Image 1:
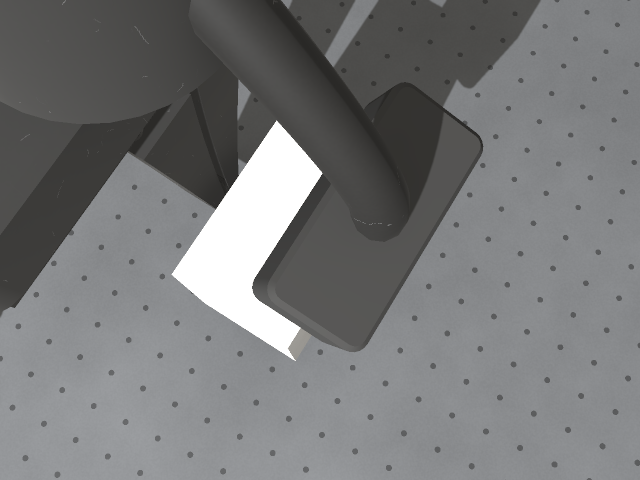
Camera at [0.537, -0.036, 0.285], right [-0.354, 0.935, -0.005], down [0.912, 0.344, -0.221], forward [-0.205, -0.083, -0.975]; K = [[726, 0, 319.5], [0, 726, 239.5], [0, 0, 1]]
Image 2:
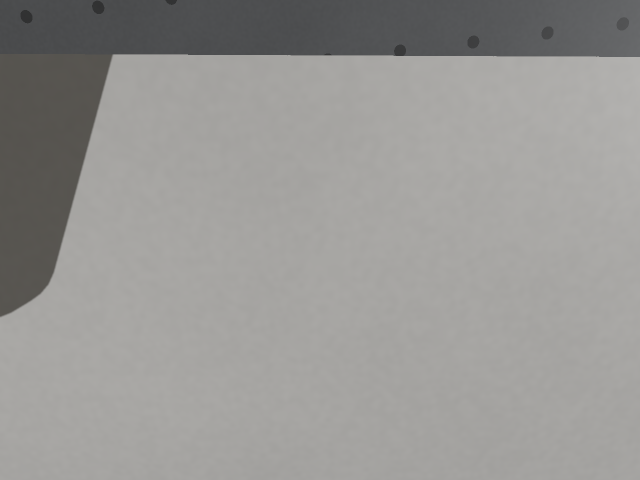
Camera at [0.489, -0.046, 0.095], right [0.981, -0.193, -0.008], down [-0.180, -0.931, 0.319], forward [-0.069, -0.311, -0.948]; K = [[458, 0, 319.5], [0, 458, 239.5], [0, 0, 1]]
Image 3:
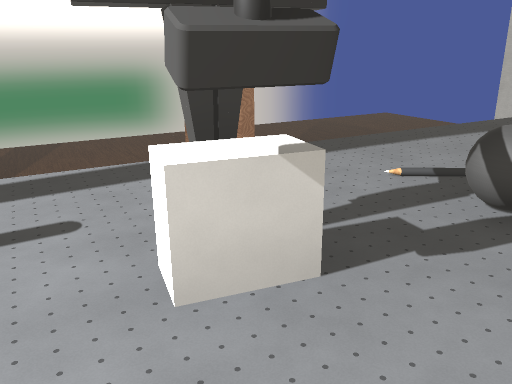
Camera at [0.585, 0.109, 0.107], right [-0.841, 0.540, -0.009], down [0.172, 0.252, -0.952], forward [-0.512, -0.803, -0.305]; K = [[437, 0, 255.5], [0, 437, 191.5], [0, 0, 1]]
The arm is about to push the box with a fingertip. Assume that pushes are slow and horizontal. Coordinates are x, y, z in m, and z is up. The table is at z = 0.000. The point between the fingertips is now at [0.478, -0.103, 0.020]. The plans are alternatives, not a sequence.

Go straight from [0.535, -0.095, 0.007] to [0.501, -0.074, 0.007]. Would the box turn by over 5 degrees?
No.

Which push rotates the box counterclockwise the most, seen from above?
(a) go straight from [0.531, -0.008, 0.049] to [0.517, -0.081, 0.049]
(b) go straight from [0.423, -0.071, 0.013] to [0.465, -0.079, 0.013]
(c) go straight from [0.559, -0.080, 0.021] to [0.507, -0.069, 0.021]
(b)

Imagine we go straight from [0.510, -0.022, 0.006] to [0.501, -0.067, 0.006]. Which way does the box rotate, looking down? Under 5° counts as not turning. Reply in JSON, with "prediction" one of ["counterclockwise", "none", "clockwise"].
{"prediction": "clockwise"}

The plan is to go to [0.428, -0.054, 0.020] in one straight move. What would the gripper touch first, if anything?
The box

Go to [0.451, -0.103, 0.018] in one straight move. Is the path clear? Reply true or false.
true

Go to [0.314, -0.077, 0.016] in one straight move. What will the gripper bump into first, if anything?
Nothing

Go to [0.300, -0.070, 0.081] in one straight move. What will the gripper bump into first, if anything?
Nothing
